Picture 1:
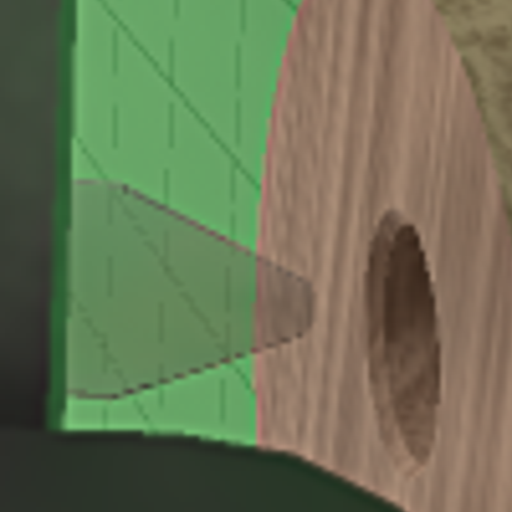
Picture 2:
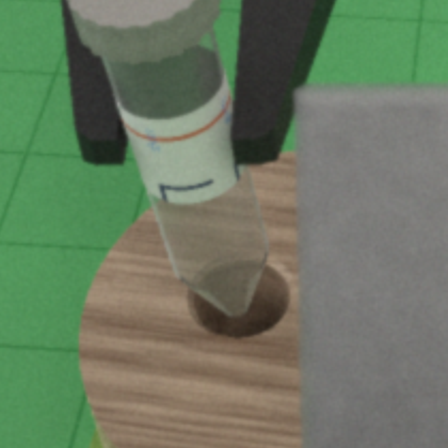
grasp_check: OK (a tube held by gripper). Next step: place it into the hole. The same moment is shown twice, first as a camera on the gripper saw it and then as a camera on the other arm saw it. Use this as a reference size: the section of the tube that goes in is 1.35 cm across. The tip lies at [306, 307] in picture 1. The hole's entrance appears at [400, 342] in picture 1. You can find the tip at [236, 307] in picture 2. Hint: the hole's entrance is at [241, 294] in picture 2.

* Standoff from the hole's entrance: 4 mm
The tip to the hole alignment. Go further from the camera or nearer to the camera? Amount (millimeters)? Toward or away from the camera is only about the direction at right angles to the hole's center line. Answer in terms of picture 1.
Nearer, 5 mm
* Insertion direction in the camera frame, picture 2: [0.00, 0.62, 0.78]
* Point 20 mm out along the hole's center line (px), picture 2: [228, 208]
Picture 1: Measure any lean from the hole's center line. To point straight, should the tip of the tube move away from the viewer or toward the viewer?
toward
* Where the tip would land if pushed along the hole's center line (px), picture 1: [376, 308]
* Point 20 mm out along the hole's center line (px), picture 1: [67, 336]
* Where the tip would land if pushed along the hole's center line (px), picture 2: [239, 325]
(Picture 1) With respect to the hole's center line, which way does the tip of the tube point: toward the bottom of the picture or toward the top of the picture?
Down
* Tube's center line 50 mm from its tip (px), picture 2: [159, 48]
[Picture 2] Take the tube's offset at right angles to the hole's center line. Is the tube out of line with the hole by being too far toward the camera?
Yes
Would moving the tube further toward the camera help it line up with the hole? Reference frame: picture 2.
No
